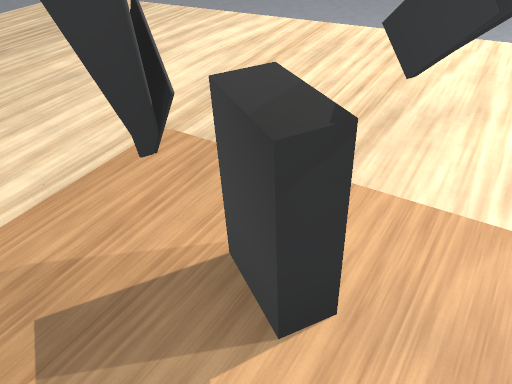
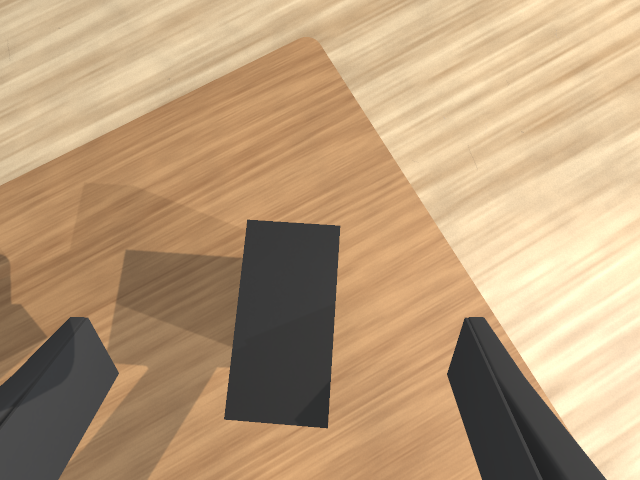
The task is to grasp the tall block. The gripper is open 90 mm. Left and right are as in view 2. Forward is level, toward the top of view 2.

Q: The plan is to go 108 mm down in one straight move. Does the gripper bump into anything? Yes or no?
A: Yes
